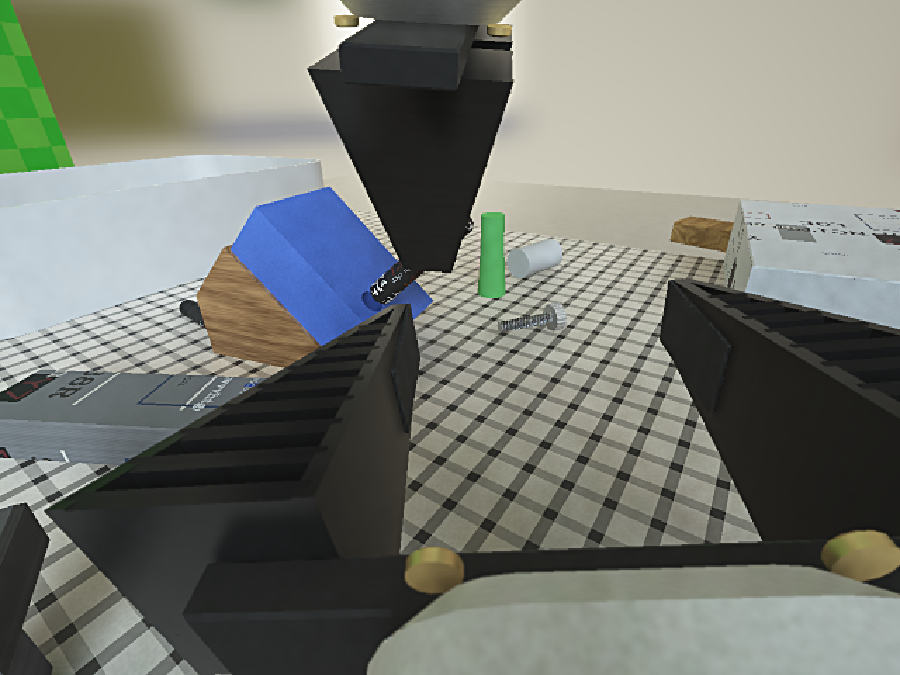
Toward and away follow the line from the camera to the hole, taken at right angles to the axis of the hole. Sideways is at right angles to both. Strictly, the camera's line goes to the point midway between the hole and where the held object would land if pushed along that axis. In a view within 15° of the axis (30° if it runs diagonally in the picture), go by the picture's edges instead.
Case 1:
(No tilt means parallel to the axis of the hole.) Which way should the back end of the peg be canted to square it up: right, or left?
It should be canted left.
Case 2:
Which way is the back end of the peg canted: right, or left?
It's canted right.
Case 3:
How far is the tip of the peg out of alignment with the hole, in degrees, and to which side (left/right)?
3 degrees, left
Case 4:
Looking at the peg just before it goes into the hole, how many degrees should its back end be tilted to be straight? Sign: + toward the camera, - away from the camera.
+5°
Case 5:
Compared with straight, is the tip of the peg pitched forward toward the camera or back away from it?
The tip is pitched forward toward the camera.
